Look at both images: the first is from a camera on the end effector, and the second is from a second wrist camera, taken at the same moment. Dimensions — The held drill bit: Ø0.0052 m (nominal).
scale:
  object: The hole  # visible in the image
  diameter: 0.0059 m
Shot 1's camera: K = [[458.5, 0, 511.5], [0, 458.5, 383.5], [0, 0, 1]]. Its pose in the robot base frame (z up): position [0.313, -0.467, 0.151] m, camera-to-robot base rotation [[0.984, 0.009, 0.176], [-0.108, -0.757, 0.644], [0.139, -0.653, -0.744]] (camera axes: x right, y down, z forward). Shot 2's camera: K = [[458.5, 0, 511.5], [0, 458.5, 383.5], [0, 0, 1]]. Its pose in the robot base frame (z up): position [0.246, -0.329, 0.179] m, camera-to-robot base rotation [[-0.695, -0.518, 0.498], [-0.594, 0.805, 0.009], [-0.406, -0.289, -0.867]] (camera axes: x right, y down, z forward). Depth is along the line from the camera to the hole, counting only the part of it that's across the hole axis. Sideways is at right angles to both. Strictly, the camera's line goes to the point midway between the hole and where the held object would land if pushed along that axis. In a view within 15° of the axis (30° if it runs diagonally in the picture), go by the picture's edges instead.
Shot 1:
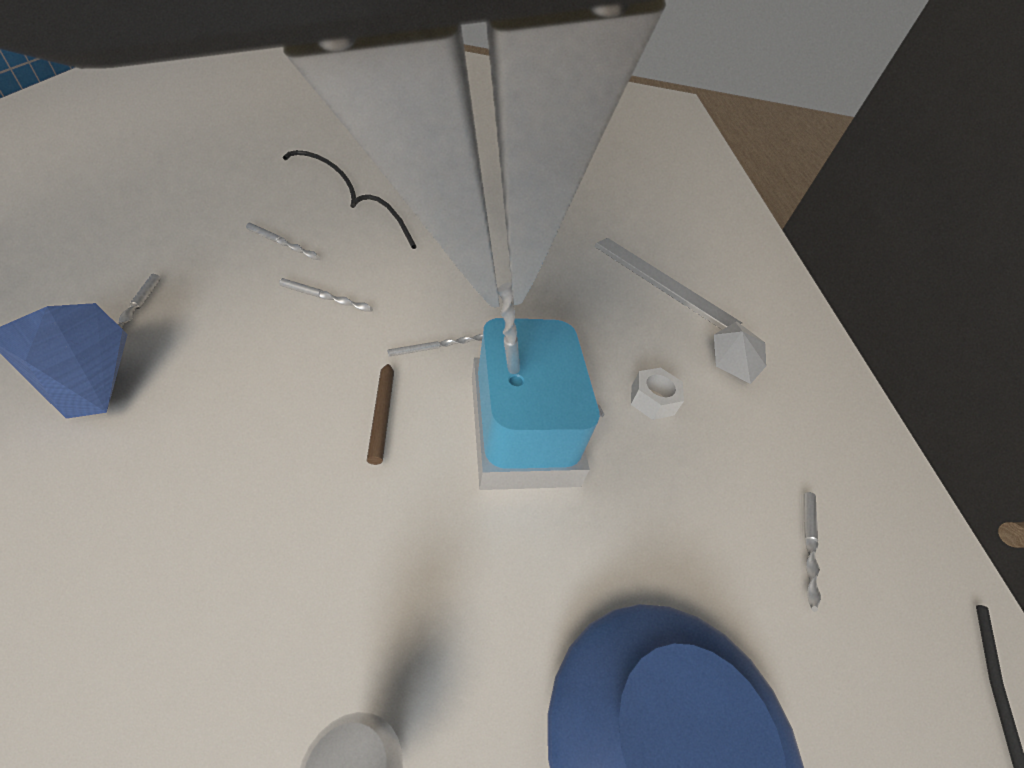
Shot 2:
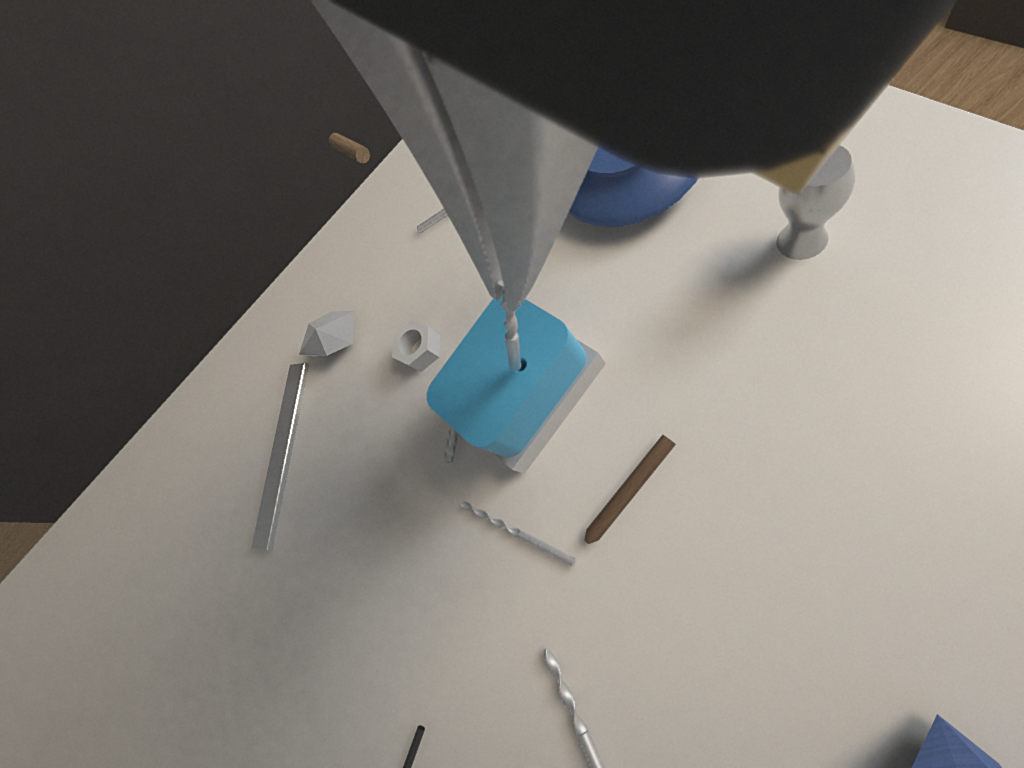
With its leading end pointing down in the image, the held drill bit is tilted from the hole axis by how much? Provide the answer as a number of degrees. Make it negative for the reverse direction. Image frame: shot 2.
18
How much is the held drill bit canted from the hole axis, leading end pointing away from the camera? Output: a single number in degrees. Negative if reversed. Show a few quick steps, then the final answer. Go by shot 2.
Leading end at (515, 366)
30 mm back along its center line: (511, 332)
If it were straight, that would be at (483, 340)
The difference has a component of 13.2 px closer to the camera
At about 2.19 px/mm, that's 13.2 / 2.19 = 6.0 mm
Its back end leans asin(6.0 / 30) = 12° that way, so its leading end points farther from the camera
So: 12
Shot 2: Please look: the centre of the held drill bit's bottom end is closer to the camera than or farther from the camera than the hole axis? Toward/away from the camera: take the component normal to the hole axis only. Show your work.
Shot 2: leading end at (515, 366), hole at (519, 364)
Shot 1: leading end at (514, 369), hole at (516, 380)
Let g be the gap along the axis, d the offset away from shot 2's camera, and s the offset downward in shot 2
s ≈ 1.8 mm
In shot 2 it looks 1.2 mm out along the axis: 0.51 g + 0.86 d - 0.01 s = 1.2
In shot 1 it looks 4.5 mm out along the axis: 0.68 g + 0.16 d + 0.72 s = 4.5
Solving: g = 5.1 mm, d = -1.6 mm
So: closer
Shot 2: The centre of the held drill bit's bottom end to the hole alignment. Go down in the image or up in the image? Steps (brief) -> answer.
Leading end at (515, 366), hole at (519, 364)
Gap along the axis ≈ 5.2 mm
Pushed straight in, it lands at (519, 370)
Its miss has a component of 4.0 px down in the image
Scale that way ≈ 2.25 px/mm
Offset = 4.0 / 2.25 = 1.8 mm
So: up
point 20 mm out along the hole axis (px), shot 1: (523, 347)
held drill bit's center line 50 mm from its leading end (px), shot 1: (506, 306)
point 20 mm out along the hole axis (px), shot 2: (500, 349)
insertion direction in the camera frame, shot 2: [0.41, 0.29, 0.87]
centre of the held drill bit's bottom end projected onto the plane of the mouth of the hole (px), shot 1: (512, 376)
